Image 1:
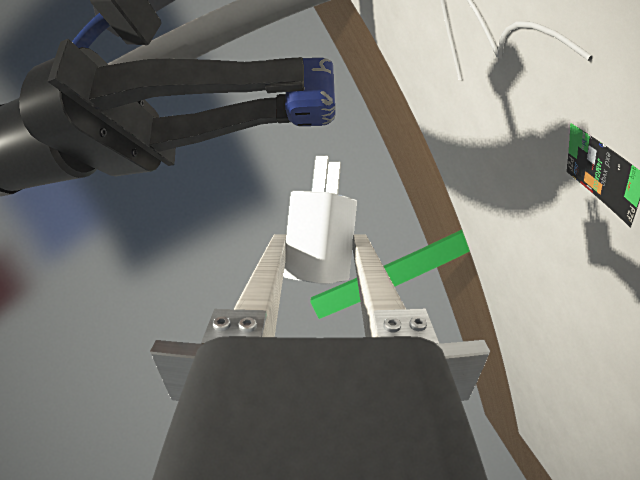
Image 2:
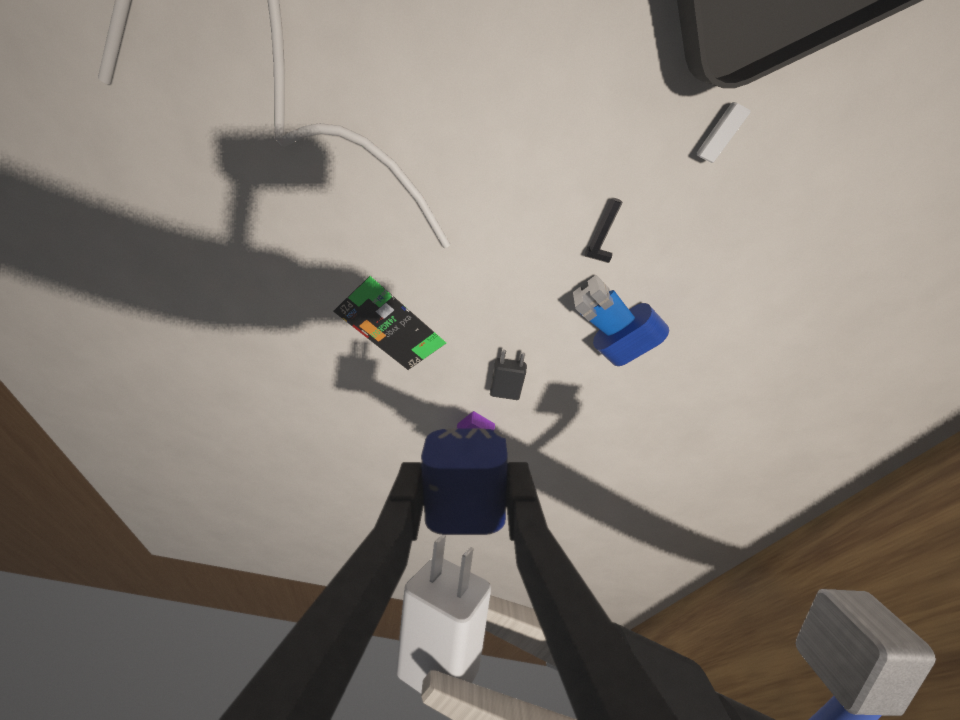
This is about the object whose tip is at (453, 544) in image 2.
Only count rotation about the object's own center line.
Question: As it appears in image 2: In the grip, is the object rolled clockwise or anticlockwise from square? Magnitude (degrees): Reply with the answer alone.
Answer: 31 degrees clockwise
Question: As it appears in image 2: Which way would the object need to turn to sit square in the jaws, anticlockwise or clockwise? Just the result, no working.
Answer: anticlockwise
